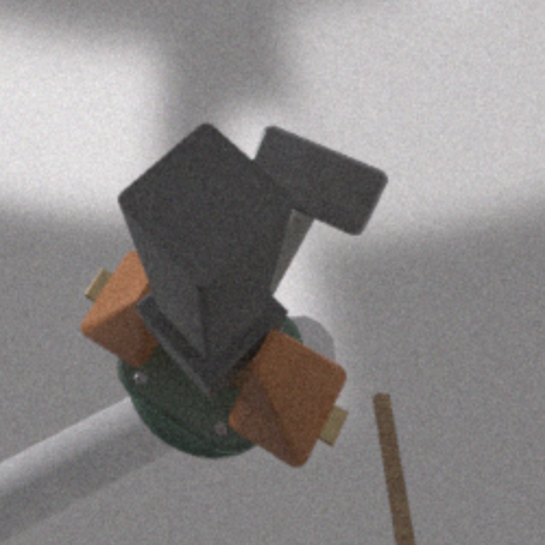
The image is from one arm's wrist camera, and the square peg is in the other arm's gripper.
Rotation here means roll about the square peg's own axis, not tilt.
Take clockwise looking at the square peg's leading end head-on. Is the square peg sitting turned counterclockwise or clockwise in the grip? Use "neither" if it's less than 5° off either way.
Clockwise
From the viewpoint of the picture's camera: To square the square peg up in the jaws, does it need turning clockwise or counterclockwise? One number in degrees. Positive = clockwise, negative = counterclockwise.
-17
